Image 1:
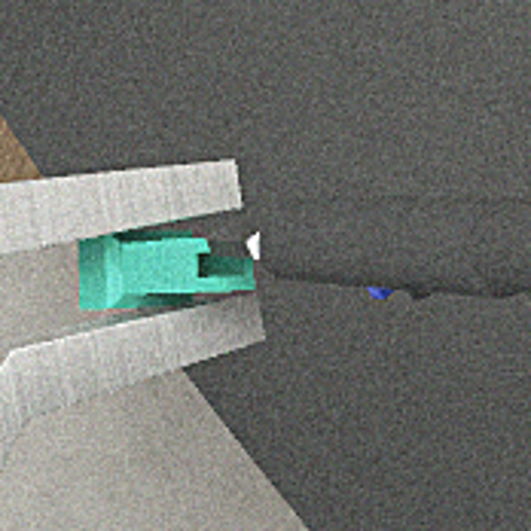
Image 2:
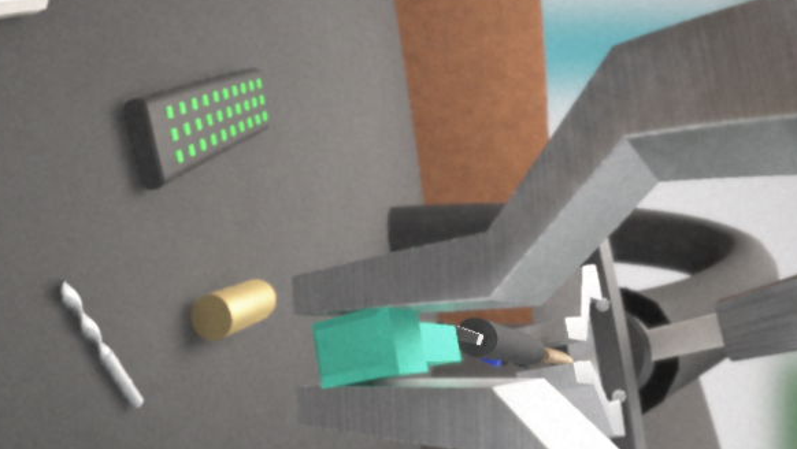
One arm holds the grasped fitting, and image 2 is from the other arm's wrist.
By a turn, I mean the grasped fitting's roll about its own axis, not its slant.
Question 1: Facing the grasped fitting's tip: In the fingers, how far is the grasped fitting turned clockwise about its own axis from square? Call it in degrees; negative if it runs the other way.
30.2
